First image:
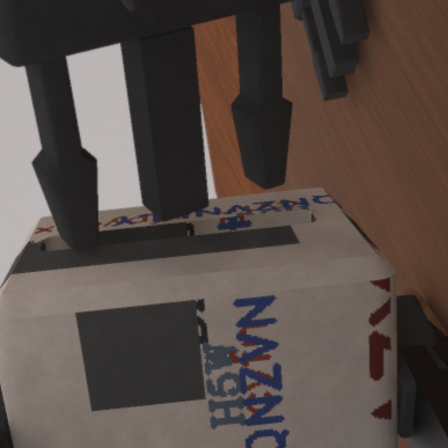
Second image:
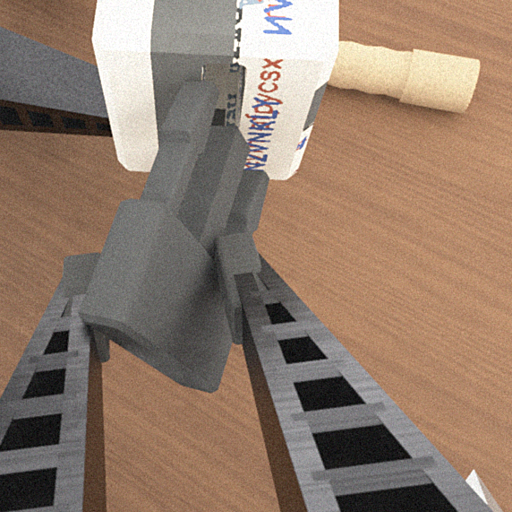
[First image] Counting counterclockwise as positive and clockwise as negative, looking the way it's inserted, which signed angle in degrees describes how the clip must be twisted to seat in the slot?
-25°
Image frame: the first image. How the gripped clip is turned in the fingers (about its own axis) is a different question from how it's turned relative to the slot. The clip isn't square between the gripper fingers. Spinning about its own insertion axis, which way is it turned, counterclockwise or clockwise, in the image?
counterclockwise
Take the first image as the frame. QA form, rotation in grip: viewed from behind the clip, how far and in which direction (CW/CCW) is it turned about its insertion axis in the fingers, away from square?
25° CCW
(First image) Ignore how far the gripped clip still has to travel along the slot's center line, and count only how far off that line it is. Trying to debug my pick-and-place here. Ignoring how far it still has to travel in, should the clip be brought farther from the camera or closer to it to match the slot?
Closer
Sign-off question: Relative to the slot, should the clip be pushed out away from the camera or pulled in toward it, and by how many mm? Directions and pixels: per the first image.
In toward the camera, 2.2 mm
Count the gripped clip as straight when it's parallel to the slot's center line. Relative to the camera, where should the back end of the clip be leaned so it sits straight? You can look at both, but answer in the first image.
Away from the camera
